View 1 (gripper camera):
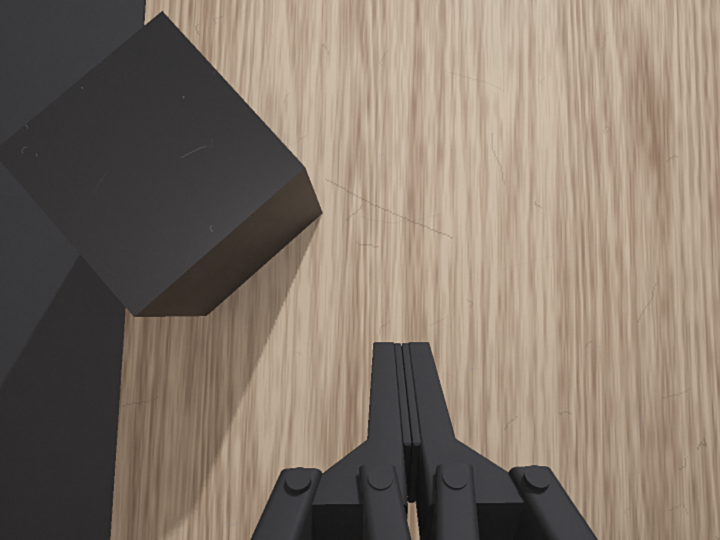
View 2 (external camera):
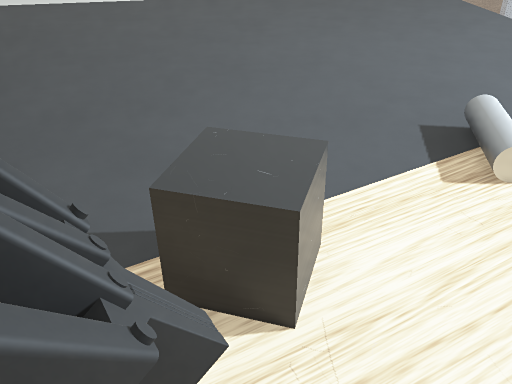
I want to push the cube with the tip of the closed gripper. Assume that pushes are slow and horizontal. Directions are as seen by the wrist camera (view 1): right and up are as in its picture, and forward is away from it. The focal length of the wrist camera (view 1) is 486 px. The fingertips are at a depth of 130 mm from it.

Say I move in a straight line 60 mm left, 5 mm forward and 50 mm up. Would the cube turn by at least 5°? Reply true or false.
false

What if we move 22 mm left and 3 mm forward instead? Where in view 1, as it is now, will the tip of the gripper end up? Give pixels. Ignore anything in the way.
(318, 369)

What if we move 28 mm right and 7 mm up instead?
(503, 345)

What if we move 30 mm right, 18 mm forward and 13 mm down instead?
(493, 403)

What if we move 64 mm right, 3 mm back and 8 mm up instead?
(646, 342)

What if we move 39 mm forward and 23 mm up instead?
(390, 281)

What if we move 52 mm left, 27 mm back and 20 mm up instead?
(161, 305)

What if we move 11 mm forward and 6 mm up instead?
(396, 344)

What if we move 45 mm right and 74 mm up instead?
(567, 93)
